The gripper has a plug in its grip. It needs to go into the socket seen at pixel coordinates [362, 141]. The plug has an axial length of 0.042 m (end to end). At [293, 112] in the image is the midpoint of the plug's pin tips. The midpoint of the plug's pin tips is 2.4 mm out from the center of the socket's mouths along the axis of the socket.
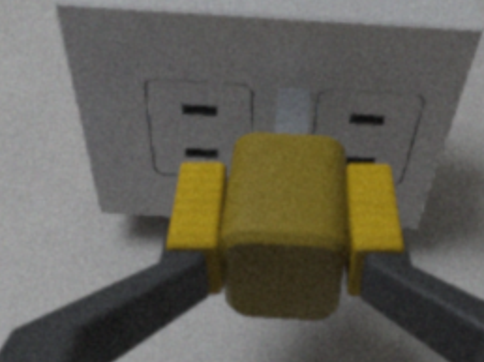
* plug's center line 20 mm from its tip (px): [288, 185]
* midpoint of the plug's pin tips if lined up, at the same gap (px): [363, 148]
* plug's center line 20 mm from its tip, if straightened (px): [294, 180]
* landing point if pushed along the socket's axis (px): [293, 105]
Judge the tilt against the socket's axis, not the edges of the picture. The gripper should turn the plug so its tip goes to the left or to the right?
So the tip goes to the left.
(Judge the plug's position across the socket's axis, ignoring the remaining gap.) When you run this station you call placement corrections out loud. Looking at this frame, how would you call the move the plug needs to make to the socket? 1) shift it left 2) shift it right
2
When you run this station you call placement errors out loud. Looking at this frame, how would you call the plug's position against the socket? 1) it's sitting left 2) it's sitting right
1
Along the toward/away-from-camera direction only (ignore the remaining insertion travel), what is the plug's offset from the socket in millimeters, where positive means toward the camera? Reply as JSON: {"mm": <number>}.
{"mm": 11.6}
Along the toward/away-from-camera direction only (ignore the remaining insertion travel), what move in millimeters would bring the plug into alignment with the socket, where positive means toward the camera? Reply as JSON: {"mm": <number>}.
{"mm": -11.6}
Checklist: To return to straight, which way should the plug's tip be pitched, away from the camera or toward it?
The tip should be pitched 3.1° away from the camera.
